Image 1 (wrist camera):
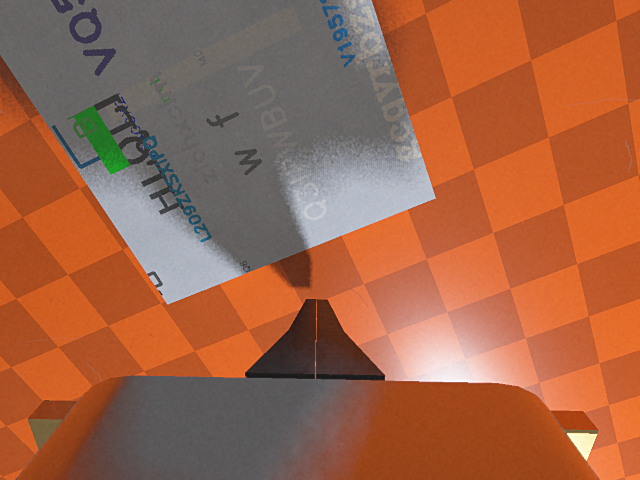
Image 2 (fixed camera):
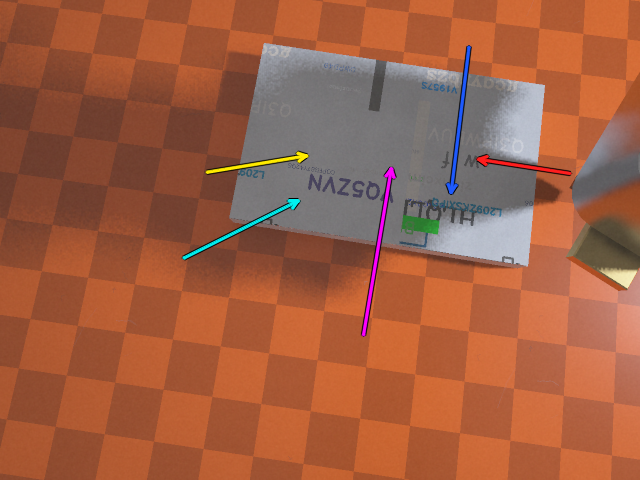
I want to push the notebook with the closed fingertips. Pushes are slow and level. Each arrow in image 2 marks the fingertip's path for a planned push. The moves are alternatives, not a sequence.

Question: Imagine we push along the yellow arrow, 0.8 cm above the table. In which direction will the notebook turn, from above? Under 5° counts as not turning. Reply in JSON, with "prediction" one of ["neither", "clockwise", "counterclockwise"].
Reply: {"prediction": "neither"}

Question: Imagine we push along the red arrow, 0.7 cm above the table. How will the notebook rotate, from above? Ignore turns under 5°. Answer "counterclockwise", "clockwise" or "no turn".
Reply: no turn

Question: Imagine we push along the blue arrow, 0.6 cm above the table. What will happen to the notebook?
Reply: It slides, and turns clockwise by about 35° (seen from above).
